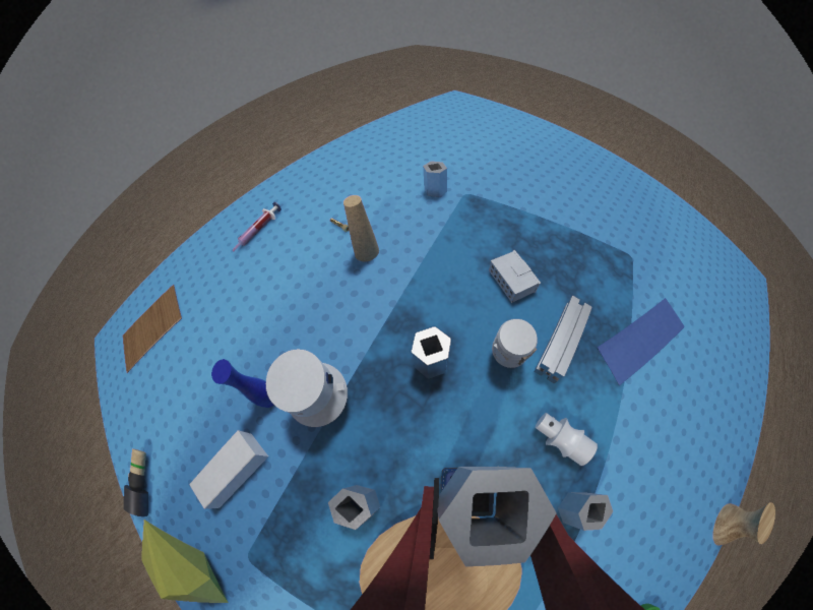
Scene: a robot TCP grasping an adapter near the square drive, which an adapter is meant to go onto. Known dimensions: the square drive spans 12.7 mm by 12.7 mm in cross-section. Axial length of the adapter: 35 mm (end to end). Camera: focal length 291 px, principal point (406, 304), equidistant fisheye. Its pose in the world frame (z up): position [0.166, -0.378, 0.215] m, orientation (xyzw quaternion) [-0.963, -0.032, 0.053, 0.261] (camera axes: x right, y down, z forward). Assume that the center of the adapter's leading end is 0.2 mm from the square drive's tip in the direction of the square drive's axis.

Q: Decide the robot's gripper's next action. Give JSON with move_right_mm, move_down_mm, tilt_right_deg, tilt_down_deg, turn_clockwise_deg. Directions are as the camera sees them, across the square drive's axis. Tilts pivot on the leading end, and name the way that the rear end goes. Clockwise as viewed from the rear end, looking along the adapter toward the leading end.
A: {"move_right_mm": -0.1, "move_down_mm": 0.0, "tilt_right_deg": 0, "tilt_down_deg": 0, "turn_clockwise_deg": 0}

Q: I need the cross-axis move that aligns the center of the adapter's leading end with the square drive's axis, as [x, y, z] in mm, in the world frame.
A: [-0.1, -0.1, 0.0]

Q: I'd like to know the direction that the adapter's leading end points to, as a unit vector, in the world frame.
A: [-0.01, 0.00, -1.00]
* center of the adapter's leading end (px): (476, 500)
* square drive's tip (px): (476, 500)
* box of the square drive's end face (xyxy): [459, 485, 492, 514]
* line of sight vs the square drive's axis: 12 degrees
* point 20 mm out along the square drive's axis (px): (487, 509)
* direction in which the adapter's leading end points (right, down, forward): [0.08, 0.50, 0.86]
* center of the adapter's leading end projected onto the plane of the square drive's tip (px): (476, 499)
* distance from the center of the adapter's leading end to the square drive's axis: 0.01 cm
